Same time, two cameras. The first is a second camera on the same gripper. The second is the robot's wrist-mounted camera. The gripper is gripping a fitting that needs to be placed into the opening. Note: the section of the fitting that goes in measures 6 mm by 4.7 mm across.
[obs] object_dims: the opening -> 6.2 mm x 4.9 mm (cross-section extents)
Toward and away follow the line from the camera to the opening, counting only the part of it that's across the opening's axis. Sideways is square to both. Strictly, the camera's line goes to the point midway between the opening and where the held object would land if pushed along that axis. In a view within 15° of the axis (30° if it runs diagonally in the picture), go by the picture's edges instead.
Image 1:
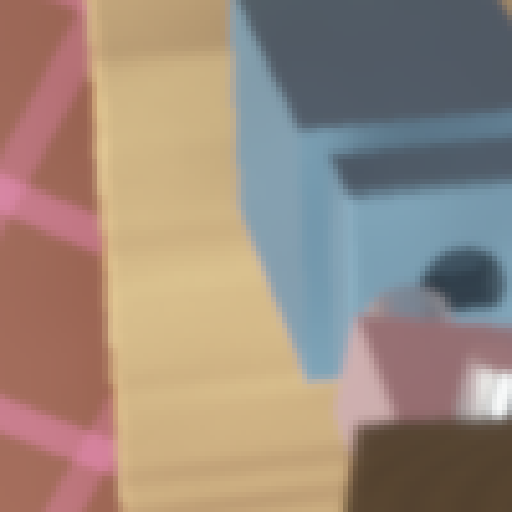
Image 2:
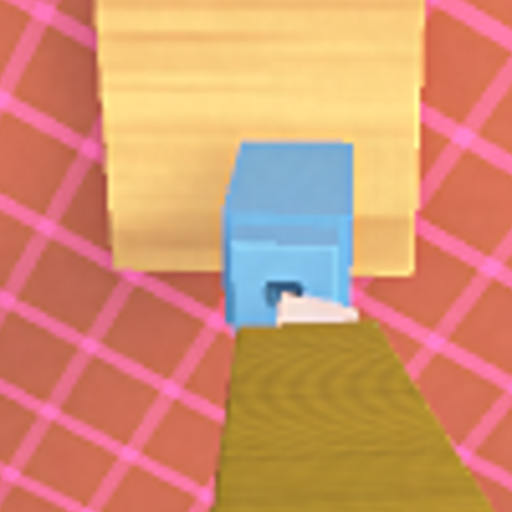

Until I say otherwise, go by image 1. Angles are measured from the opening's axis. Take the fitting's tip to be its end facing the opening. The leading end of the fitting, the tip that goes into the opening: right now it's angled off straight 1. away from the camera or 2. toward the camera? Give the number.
2

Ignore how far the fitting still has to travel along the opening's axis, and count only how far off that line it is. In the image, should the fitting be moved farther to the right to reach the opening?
Yes

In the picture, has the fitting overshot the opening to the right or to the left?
It has overshot to the left.

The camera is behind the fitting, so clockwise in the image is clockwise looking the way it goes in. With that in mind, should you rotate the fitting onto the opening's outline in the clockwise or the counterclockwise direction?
Rotate it in the counterclockwise direction.
